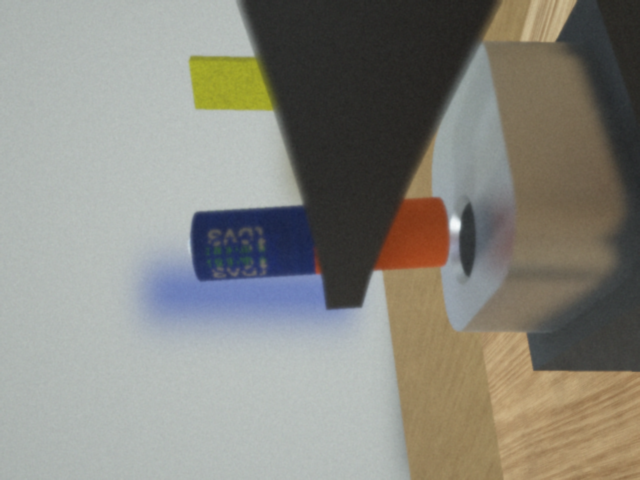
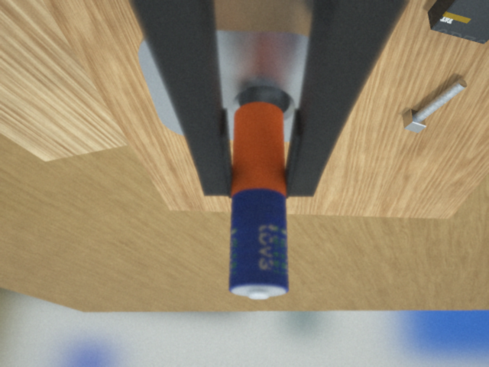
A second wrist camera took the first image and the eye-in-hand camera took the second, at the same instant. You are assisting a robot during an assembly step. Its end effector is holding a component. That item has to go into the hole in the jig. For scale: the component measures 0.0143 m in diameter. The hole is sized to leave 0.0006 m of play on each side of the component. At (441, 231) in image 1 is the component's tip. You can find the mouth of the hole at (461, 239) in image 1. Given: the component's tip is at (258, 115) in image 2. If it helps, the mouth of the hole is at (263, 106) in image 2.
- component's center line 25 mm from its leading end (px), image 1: (319, 239)
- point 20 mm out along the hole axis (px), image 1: (364, 238)
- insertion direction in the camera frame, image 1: [1.00, 0.01, 0.02]
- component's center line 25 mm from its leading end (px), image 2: (258, 195)
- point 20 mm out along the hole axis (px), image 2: (259, 164)
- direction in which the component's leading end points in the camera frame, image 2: [0.02, -0.90, 0.44]
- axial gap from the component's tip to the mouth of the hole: 4.2 mm
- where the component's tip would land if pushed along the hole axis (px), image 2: (259, 104)
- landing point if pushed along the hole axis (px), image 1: (462, 231)
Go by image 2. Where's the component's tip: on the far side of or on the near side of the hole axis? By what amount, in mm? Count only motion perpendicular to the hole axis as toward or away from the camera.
near side, 1.0 mm
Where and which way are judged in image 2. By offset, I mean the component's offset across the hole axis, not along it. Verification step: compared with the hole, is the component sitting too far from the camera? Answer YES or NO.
NO
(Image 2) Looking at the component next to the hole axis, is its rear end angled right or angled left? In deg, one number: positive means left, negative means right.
-3
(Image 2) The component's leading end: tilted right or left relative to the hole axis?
left
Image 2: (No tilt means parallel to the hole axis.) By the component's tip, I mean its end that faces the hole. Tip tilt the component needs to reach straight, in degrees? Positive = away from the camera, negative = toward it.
+2°
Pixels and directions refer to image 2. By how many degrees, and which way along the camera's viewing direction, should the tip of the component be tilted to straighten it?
2° away from the camera
